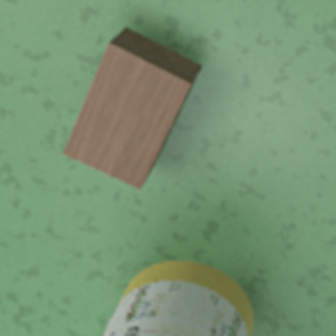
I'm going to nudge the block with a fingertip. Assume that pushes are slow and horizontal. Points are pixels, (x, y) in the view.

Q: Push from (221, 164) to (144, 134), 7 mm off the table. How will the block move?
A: It slides, and turns clockwise by about 25° (seen from above).
